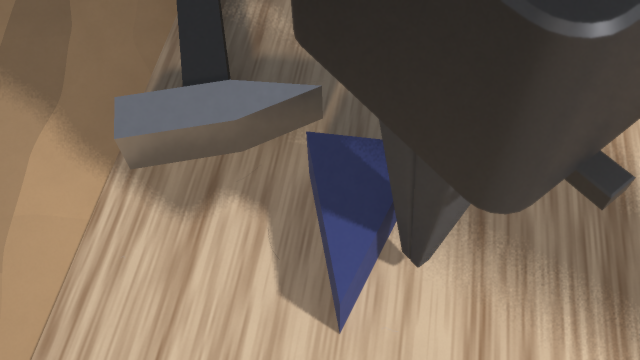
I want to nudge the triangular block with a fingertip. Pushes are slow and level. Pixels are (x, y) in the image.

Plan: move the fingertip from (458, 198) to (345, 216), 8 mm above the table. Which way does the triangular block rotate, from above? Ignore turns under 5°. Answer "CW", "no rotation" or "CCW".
CCW
